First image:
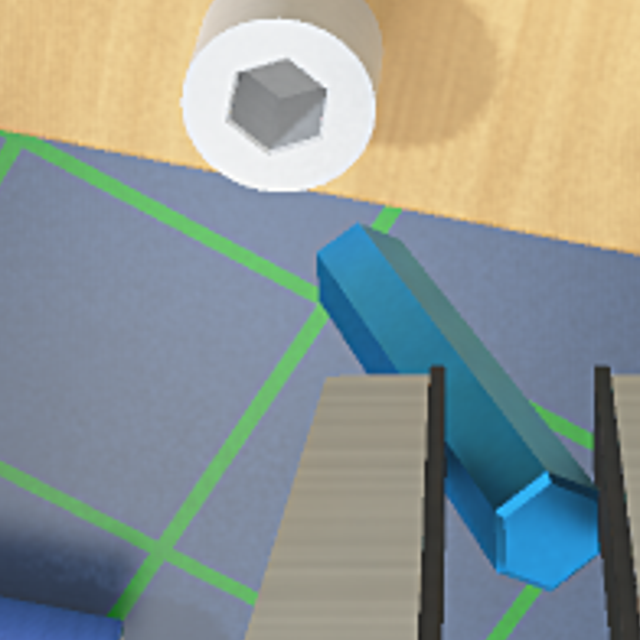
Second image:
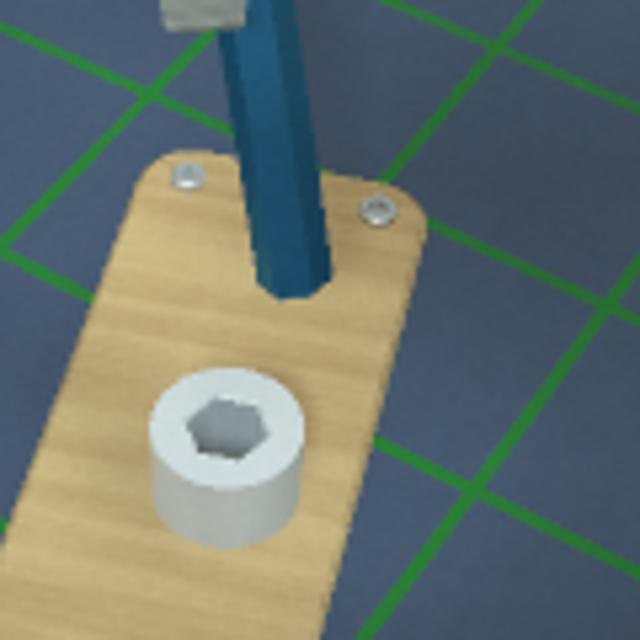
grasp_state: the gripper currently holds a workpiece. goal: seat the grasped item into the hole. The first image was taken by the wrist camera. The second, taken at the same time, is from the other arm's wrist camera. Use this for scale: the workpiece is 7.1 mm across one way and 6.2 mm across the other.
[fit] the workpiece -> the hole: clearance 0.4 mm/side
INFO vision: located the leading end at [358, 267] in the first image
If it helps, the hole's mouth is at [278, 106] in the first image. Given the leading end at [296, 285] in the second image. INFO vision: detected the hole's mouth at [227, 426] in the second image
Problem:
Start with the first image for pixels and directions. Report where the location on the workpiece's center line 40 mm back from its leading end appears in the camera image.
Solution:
[549, 533]

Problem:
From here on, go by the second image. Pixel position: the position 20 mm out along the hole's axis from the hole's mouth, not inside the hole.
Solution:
[230, 284]

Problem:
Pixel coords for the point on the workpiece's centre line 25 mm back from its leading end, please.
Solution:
[258, 36]

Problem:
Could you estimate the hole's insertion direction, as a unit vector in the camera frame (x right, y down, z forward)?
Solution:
[0.03, 0.68, 0.73]

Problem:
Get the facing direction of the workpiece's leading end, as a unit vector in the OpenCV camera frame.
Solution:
[0.17, 0.88, 0.44]

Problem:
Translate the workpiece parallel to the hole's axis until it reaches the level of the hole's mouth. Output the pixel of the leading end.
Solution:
[291, 373]

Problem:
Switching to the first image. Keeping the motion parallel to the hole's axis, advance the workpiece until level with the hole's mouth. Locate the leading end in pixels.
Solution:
[370, 177]

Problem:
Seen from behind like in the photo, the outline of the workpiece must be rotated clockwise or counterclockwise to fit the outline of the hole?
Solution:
clockwise

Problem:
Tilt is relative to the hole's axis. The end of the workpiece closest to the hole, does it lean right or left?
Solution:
It leans left.

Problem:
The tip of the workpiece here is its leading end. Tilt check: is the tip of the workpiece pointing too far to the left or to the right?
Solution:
left

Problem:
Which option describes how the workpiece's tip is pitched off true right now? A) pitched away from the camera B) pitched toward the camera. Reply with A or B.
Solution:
A

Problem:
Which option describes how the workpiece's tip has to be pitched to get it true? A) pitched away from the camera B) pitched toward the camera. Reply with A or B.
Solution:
B

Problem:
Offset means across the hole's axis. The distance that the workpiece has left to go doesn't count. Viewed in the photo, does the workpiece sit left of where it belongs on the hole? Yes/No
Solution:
No

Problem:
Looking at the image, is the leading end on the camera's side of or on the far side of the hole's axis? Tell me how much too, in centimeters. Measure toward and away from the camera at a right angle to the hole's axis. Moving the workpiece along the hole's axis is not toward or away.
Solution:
far side, 0.5 cm

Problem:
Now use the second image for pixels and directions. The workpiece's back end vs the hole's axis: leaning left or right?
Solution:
left

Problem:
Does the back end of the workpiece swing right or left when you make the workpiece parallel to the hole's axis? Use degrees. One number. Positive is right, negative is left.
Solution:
+10
